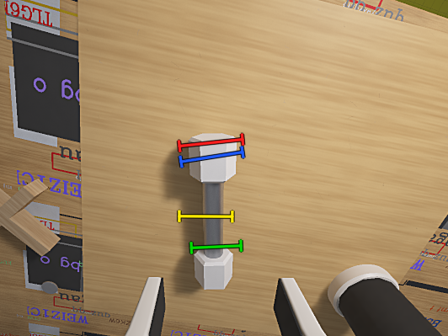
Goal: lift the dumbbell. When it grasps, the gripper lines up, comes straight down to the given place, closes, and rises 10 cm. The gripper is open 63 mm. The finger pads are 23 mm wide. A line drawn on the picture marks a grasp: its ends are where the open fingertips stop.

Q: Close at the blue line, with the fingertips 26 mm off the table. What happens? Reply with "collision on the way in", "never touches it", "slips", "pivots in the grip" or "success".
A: slips
